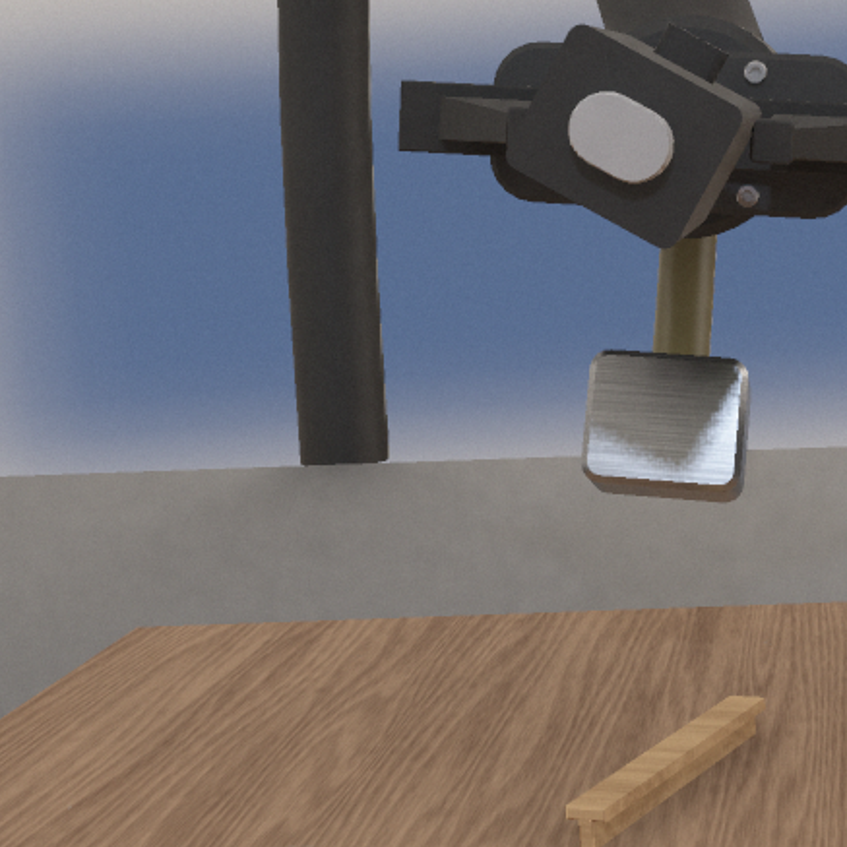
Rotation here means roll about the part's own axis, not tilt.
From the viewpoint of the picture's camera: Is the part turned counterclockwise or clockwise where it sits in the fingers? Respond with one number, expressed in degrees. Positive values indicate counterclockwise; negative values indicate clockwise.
-25
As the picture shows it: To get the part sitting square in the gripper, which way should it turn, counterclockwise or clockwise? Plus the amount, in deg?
counterclockwise, 25°
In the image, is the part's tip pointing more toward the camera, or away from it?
toward
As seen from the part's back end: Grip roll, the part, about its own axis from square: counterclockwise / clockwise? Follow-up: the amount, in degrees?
counterclockwise, 25°
